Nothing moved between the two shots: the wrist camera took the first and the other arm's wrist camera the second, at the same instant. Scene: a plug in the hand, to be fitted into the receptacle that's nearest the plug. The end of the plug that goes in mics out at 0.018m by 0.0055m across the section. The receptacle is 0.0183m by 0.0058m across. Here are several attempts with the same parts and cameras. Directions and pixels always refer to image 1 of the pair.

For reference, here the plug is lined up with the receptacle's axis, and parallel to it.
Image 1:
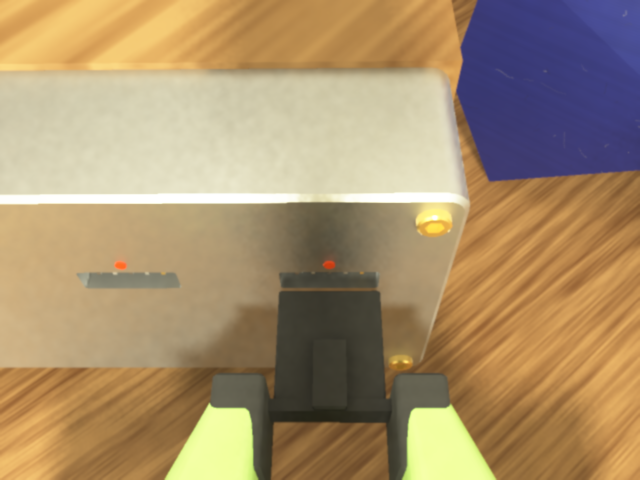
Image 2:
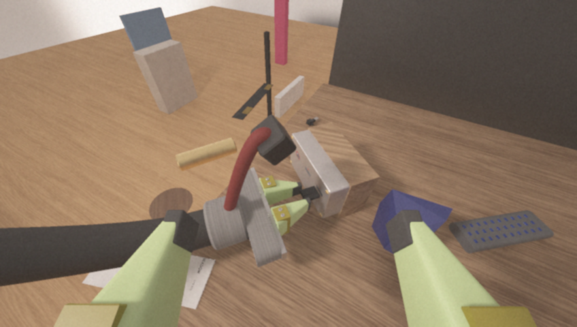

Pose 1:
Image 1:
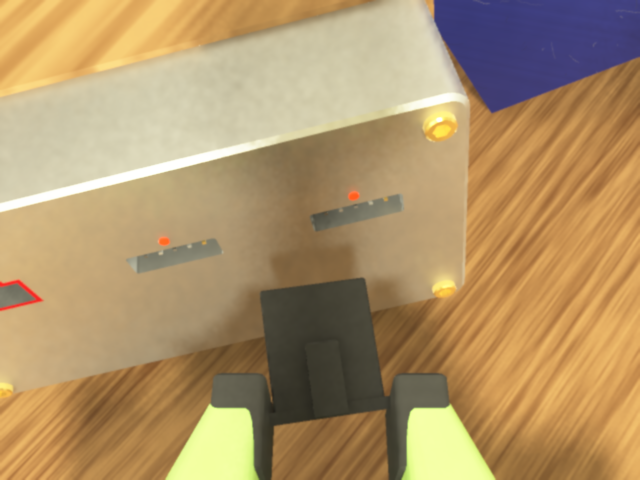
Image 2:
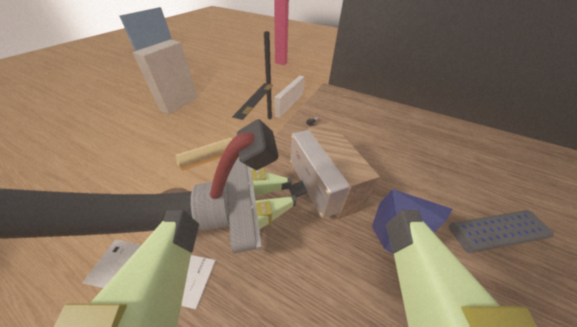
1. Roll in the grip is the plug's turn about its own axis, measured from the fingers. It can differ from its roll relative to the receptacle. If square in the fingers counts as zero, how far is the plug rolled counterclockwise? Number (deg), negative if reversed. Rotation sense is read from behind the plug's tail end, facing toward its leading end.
-3
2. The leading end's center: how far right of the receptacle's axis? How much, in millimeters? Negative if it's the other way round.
-10.9
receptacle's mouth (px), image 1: [357, 212]
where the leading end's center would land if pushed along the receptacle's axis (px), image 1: [298, 209]
